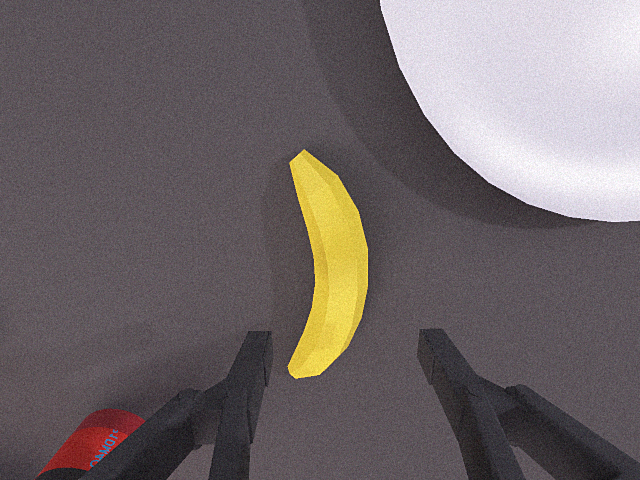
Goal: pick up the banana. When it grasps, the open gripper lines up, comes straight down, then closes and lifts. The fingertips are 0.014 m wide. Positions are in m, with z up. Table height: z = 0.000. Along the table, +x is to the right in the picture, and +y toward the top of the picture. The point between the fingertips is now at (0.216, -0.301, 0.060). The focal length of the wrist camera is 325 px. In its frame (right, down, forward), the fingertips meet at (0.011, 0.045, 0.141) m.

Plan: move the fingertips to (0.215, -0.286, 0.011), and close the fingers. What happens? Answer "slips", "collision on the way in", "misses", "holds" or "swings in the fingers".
holds

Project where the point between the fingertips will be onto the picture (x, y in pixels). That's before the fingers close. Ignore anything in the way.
(337, 266)

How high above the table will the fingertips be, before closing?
0.011 m
